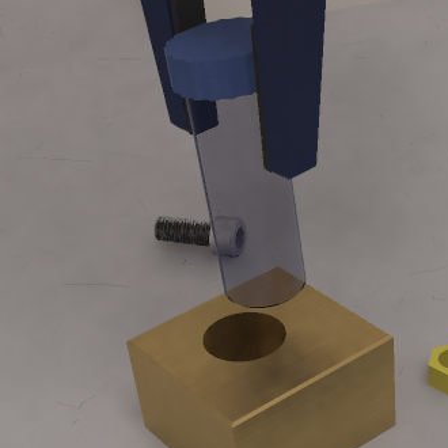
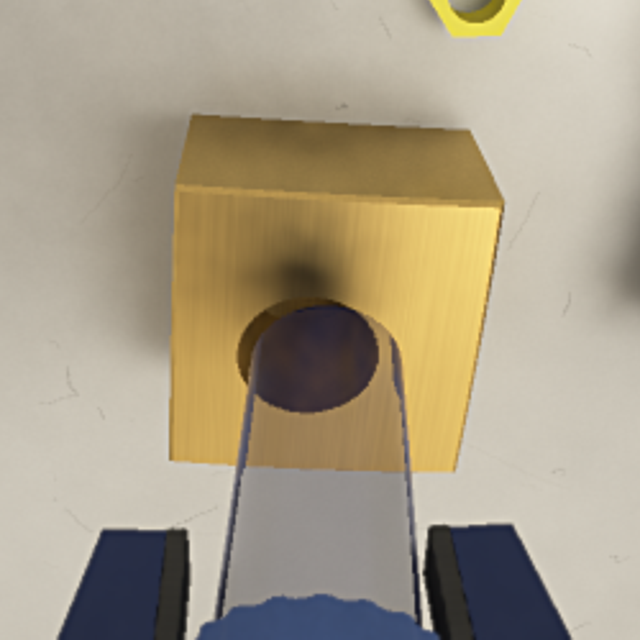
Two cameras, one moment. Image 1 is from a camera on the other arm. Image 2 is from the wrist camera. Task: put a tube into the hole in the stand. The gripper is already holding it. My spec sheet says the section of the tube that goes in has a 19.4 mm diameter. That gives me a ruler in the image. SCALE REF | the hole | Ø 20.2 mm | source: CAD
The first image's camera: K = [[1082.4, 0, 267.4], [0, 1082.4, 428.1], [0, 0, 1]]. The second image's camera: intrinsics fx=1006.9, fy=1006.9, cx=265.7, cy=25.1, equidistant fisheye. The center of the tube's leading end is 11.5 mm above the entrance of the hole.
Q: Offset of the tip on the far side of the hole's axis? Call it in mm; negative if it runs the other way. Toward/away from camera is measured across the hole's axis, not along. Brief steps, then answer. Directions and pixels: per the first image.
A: The first image: tip at (265, 287), hole at (244, 336)
The second image: tip at (326, 364), hole at (308, 357)
Let g be the gap along the axis, d the offset away from the first image's camera, and s the offset to the right in the first image
s ≈ 6.4 mm
In the first image it looks 10.6 mm out along the axis: 0.82 g + 0.58 d - 0.01 s = 10.6
In the second image it looks 1.1 mm out along the axis: 0.56 g - 0.53 d - 0.64 s = 1.1
Solving: g = 11.4 mm, d = 2.3 mm
Final answer: 2.3
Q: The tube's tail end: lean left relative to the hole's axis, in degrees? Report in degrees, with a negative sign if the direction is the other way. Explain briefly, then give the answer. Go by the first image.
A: Tip at (265, 287)
50 mm back along its center line: (230, 80)
If it were straight, that would be at (242, 82)
The difference has a component of 11.5 px left
At about 4.87 px/mm, that's 11.5 / 4.87 = 2.4 mm
Its tail end leans asin(2.4 / 50) = 3° that way, so its tip points right
Final answer: 3
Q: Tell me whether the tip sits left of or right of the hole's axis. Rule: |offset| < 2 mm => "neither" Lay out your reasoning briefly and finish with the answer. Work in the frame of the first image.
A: Tip at (265, 287), hole at (244, 336)
Gap along the axis ≈ 11.5 mm
Pushed straight in, it lands at (270, 327)
Its miss has a component of 26.8 px right
Scale that way ≈ 4.15 px/mm
Offset = 26.8 / 4.15 = 6.5 mm
Final answer: right
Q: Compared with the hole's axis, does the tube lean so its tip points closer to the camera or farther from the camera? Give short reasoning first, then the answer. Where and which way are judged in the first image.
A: Tip at (265, 287)
50 mm back along its center line: (230, 80)
If it were straight, that would be at (242, 82)
The difference has a component of 3.4 px farther from the camera
At about 1.96 px/mm, that's 3.4 / 1.96 = 1.7 mm
Its tail end leans asin(1.7 / 50) = 2° that way, so its tip points closer to the camera
Final answer: closer
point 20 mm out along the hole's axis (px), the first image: (234, 265)
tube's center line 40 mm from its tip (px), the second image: (319, 593)
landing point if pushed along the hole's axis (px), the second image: (323, 318)
